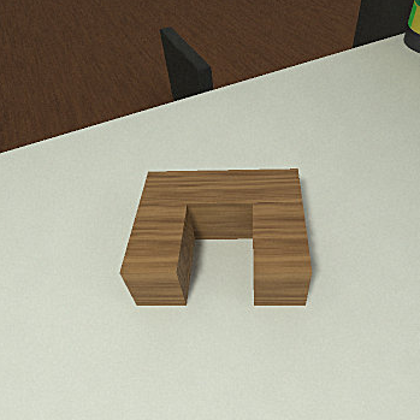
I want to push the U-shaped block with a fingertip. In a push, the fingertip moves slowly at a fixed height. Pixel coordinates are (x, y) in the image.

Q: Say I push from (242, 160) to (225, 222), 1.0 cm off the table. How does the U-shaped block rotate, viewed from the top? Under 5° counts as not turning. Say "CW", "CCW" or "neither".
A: neither
